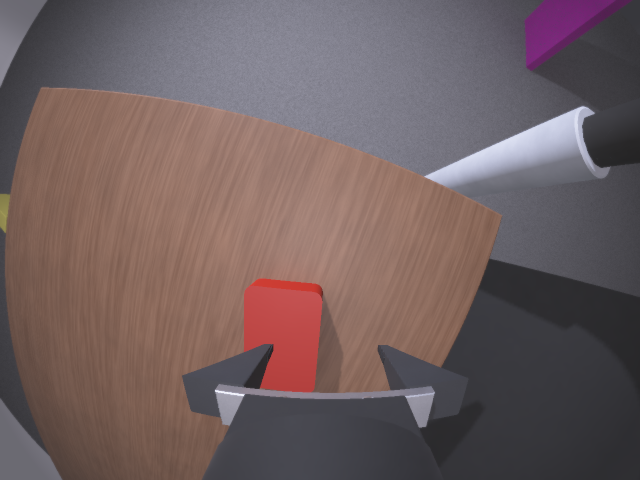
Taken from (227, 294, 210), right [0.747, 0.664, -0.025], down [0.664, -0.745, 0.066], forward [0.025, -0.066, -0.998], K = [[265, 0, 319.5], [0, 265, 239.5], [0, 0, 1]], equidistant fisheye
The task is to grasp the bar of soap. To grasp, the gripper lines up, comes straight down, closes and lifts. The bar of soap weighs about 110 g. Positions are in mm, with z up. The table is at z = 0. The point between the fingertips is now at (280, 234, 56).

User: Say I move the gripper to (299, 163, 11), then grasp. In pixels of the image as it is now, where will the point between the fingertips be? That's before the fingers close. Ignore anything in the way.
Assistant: (288, 388)

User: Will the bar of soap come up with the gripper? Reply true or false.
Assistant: false

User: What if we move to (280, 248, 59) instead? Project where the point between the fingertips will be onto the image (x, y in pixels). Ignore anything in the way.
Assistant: (340, 336)

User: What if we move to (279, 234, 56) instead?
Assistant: (324, 347)

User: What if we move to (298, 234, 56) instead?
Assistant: (346, 364)

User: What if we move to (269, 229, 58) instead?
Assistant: (307, 344)

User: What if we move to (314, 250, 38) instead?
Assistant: (375, 348)

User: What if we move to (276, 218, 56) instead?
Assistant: (304, 361)

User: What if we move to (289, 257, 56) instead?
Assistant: (360, 333)

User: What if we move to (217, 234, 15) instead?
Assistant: (264, 272)
